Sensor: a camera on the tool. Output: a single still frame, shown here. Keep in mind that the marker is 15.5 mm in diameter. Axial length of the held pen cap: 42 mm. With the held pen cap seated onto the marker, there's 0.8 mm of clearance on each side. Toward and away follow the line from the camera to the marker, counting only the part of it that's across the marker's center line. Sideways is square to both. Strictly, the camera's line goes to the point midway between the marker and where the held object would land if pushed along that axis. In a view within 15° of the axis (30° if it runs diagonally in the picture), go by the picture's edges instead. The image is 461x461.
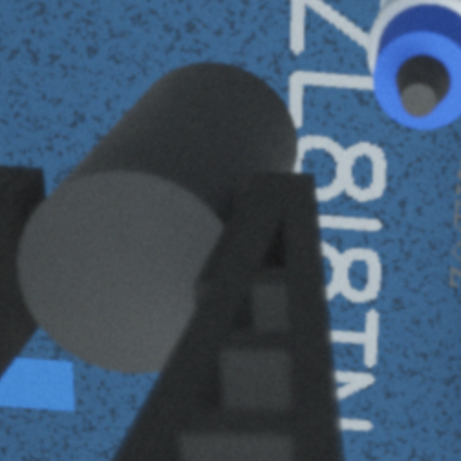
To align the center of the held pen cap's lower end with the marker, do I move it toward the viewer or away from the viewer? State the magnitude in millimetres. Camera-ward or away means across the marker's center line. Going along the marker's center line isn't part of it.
toward, 13 mm
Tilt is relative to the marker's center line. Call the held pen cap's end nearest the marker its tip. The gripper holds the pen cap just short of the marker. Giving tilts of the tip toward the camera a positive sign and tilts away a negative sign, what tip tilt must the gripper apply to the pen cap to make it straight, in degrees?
+2.7°
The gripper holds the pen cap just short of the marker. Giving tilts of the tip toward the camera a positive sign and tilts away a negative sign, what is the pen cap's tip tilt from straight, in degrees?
-2.7°
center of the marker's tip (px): (418, 101)
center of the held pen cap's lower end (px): (215, 142)
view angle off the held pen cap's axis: 20.7°
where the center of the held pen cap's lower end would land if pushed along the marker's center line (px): (231, 118)
